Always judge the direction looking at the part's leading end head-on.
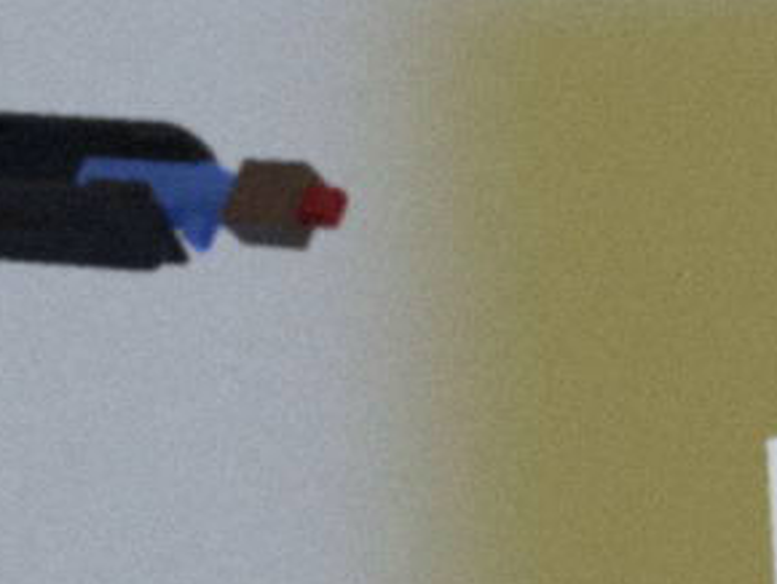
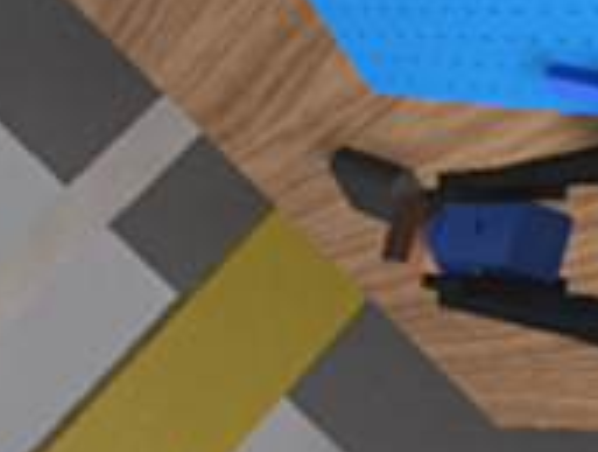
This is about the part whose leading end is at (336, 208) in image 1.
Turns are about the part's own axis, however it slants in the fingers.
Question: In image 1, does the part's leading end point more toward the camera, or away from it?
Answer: toward
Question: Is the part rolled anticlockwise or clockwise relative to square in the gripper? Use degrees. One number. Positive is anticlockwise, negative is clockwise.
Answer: 17.5
